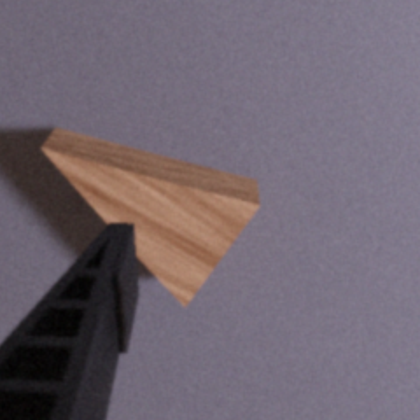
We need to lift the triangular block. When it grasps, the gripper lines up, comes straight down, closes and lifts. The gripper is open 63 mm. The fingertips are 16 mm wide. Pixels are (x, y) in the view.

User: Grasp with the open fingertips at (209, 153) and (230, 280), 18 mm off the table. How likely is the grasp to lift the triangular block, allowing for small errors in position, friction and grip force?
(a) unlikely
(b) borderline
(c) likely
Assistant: b
